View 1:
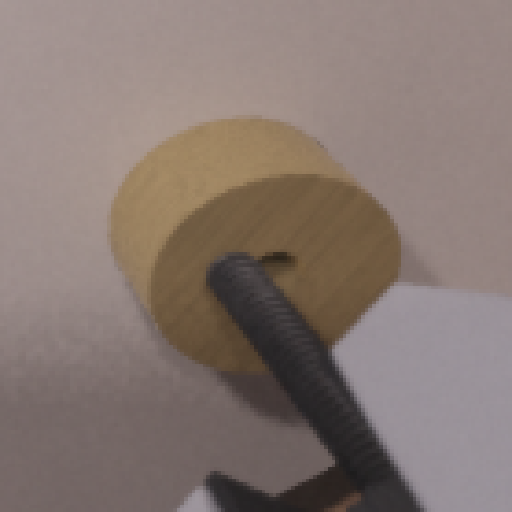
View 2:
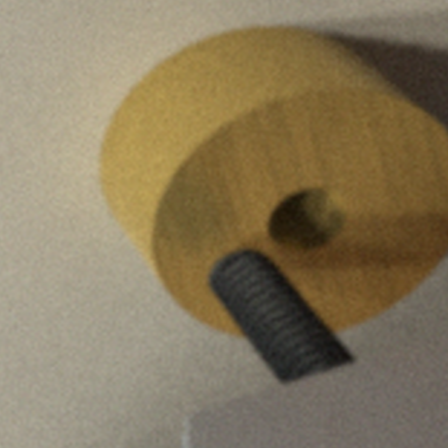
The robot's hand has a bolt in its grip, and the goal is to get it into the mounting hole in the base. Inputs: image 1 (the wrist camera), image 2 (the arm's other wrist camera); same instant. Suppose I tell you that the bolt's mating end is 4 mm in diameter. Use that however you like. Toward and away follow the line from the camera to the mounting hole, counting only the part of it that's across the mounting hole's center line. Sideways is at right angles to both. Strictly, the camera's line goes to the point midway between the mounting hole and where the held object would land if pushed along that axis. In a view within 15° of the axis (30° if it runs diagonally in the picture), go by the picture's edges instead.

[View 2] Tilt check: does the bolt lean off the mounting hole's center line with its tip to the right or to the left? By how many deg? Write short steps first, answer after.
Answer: Tip at (240, 273)
10 mm back along its center line: (320, 375)
If it were straight, that would be at (320, 375)
The difference has a component of 0.0 px to the right
At about 19.14 px/mm, that's 0.0 / 19.14 = 0.0 mm
Its rear end leans asin(0.0 / 10) = 0° that way
Final answer: 0 degrees
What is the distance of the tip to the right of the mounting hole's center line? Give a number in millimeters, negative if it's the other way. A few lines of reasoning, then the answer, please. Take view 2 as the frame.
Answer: Tip at (240, 273), mounting hole at (306, 220)
Gap along the axis ≈ 2.6 mm
Pushed straight in, it lands at (221, 250)
Its miss has a component of 85.8 px to the left
Scale that way ≈ 17.13 px/mm
Offset = 85.8 / 17.13 = 5.0 mm
Final answer: -5.0
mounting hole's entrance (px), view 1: (273, 277)
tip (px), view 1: (231, 272)
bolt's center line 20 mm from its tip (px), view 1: (377, 462)
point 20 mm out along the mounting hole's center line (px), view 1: (423, 461)
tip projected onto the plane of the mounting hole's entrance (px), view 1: (216, 252)
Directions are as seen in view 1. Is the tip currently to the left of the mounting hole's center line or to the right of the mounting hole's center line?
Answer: left
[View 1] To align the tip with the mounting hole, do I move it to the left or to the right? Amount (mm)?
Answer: right, 2.1 mm
